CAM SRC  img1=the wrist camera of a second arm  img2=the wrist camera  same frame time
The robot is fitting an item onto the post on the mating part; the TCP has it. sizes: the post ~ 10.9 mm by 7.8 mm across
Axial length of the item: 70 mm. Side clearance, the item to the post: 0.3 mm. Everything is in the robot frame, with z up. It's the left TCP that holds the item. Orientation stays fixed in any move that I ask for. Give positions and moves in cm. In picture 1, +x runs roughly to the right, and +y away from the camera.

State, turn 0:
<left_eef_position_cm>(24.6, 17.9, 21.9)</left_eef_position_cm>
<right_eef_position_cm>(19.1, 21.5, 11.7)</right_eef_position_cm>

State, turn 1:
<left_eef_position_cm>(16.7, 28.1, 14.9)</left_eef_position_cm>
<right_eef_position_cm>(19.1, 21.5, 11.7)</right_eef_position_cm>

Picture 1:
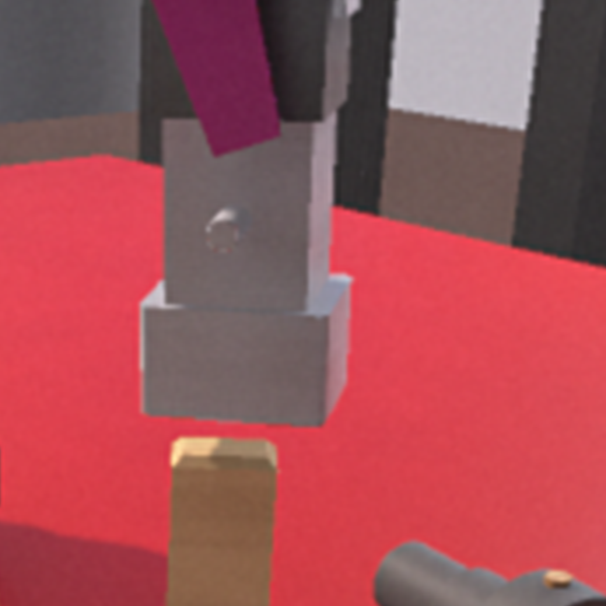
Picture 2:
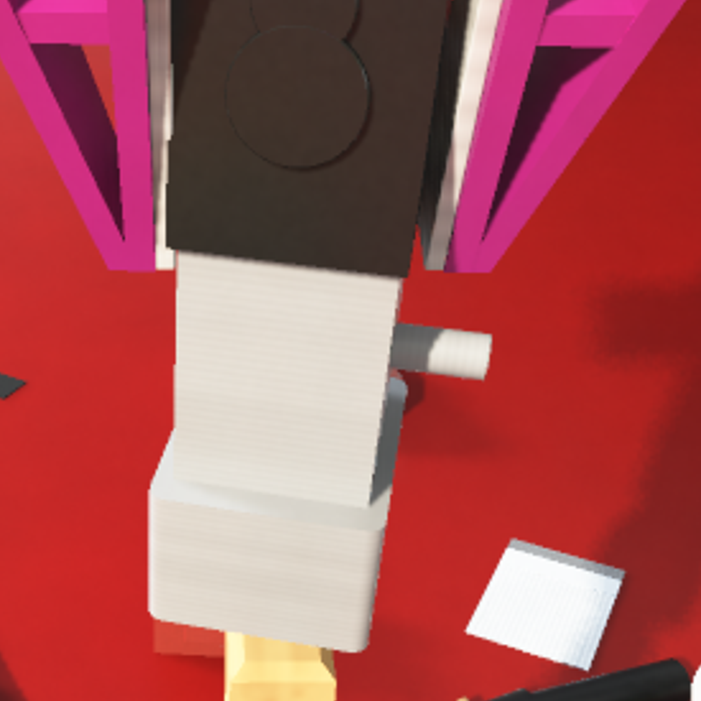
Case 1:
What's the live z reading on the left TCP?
14.9
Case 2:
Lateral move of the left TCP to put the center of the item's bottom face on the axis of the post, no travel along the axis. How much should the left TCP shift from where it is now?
(-0.2, -0.1, 0.0)
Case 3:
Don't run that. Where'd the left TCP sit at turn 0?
(24.6, 17.9, 21.9)
